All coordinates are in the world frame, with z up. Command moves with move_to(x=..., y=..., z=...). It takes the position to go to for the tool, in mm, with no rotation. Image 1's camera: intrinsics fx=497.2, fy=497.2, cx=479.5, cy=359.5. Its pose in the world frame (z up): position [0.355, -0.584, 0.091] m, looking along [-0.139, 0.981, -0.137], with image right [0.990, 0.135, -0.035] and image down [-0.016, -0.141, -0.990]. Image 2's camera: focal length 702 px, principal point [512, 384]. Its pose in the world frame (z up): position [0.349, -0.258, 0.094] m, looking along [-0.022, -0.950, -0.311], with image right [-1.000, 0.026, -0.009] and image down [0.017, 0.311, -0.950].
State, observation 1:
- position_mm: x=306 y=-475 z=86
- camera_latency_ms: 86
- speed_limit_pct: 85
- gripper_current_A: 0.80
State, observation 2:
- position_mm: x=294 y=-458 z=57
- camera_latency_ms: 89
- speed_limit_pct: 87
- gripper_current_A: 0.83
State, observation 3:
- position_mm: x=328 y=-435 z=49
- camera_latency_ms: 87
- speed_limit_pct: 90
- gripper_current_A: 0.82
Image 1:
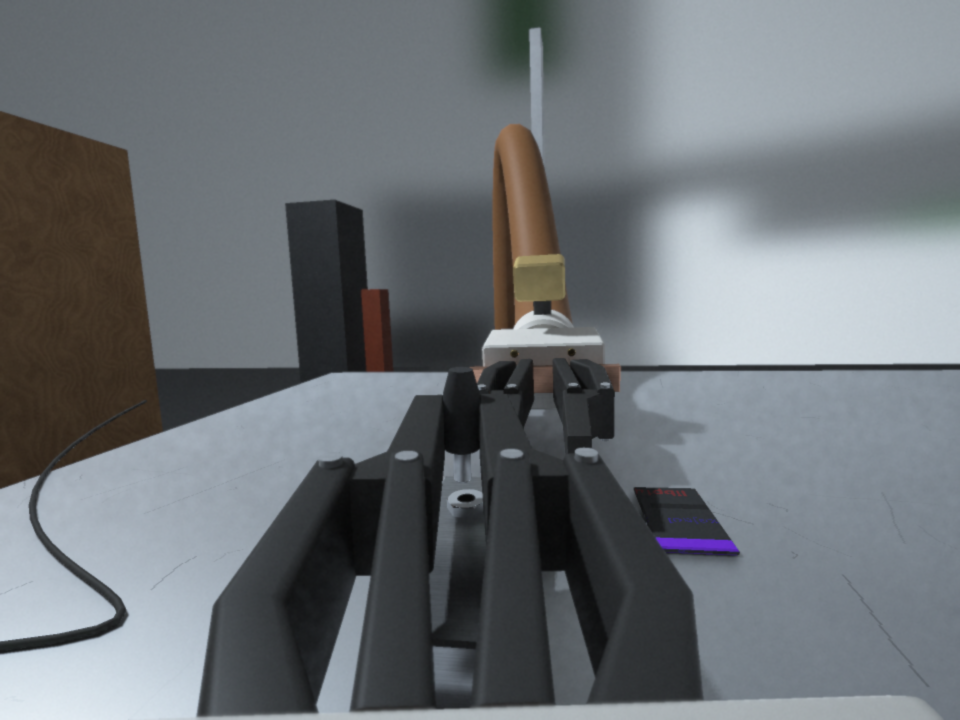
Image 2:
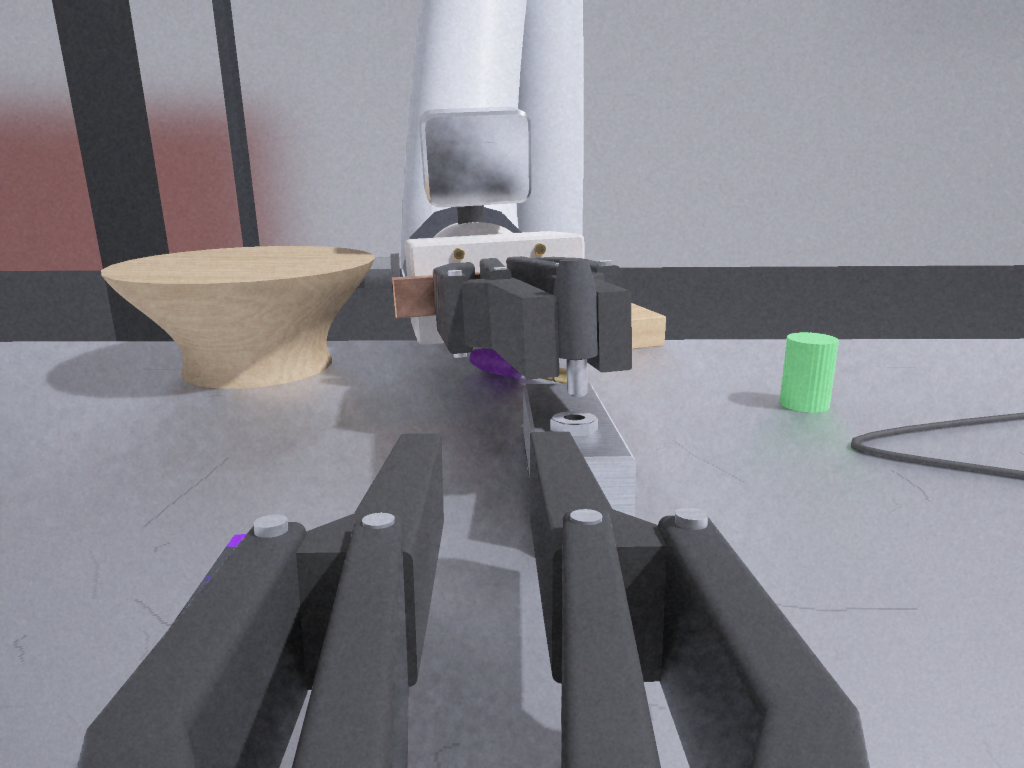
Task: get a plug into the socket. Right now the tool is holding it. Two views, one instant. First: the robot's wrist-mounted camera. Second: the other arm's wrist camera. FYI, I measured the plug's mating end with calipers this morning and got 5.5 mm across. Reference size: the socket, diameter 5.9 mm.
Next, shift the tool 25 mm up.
move_to(x=328, y=-435, z=74)
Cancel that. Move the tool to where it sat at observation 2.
move_to(x=294, y=-458, z=57)
